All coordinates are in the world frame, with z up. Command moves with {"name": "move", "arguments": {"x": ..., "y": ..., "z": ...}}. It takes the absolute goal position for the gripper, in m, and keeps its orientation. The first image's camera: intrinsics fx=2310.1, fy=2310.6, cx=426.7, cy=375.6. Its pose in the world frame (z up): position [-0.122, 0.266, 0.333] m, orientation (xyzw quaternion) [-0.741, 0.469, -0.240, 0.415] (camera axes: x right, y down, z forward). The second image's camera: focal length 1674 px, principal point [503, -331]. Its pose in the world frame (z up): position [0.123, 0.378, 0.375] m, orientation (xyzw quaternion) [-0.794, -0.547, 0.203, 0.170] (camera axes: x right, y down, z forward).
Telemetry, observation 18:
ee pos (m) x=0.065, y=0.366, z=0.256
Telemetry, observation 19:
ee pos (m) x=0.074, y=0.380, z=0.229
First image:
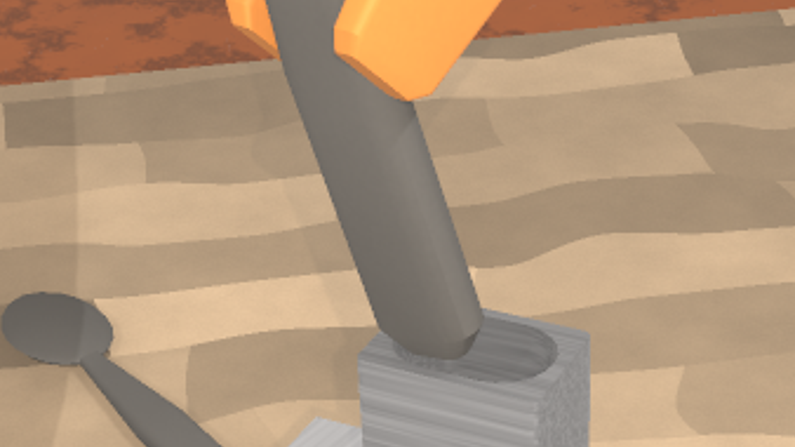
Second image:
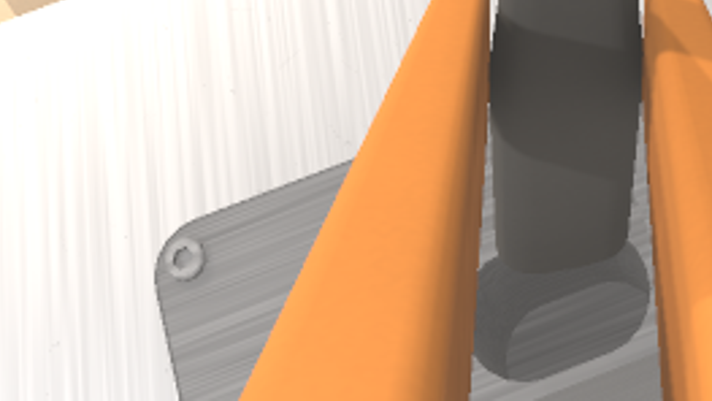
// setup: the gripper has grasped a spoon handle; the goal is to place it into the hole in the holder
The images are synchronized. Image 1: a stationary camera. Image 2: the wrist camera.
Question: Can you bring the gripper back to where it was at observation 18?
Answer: {"name": "move", "arguments": {"x": 0.065, "y": 0.366, "z": 0.256}}
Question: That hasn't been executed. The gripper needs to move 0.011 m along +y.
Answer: {"name": "move", "arguments": {"x": 0.074, "y": 0.391, "z": 0.229}}
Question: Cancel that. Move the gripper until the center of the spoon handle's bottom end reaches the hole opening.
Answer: {"name": "move", "arguments": {"x": 0.078, "y": 0.378, "z": 0.227}}
